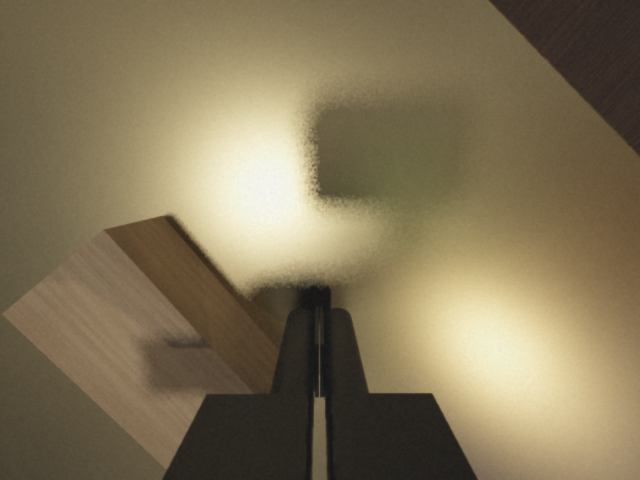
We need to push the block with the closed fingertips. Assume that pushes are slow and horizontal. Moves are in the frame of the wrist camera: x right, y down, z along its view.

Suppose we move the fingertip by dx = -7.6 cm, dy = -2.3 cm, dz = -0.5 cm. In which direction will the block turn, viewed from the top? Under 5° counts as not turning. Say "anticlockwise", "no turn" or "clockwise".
anticlockwise

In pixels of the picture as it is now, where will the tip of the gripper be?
[117, 270]

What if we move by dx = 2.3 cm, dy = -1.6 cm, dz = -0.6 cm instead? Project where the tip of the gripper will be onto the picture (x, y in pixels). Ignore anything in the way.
[380, 289]
